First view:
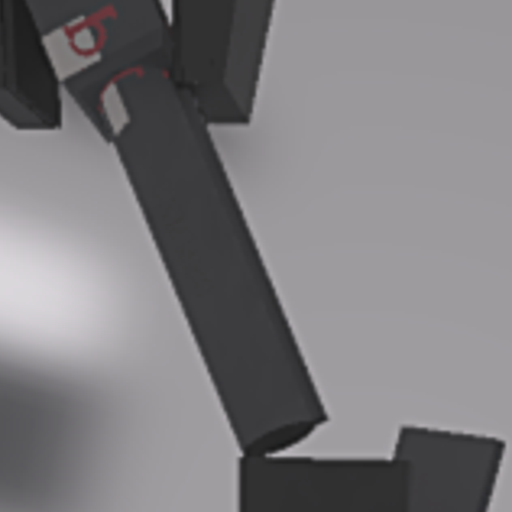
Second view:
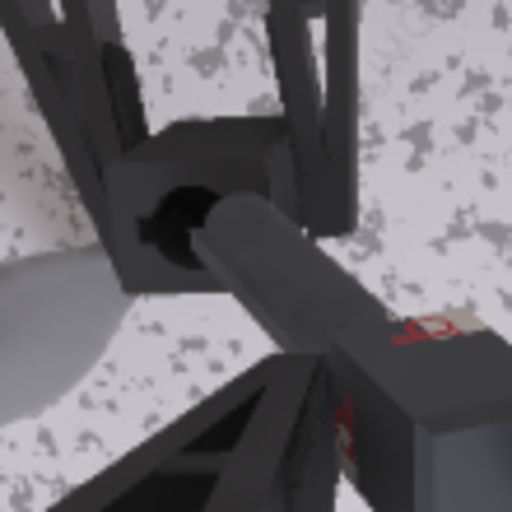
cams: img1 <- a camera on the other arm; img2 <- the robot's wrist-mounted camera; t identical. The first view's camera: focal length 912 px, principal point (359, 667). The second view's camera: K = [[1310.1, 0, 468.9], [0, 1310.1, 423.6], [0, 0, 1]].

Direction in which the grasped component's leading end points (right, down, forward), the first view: [0.38, 0.92, -0.02]
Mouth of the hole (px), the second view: (193, 228)
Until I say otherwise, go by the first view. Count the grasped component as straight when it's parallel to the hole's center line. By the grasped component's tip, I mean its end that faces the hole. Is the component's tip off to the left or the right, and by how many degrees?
The right, 23°
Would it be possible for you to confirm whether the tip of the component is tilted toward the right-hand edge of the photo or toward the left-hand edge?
It is tilted toward the right-hand edge.
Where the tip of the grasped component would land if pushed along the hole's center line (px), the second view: (244, 227)
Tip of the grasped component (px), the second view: (242, 231)
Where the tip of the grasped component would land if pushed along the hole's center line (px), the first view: (279, 459)
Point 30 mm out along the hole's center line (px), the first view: (337, 136)
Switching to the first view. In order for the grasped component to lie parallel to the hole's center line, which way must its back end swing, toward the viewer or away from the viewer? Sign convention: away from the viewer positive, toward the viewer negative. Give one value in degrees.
-13
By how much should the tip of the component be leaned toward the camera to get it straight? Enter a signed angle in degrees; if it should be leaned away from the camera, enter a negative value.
-13°
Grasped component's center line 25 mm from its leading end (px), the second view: (333, 320)
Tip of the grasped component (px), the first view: (279, 440)
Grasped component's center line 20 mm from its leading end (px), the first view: (204, 258)
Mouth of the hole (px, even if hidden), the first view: (331, 461)
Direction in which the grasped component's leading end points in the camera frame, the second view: [-0.45, -0.43, 0.78]
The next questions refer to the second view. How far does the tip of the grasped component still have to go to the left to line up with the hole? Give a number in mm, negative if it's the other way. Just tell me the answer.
5.3
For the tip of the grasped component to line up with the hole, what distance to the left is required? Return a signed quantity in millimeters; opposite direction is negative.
5.3
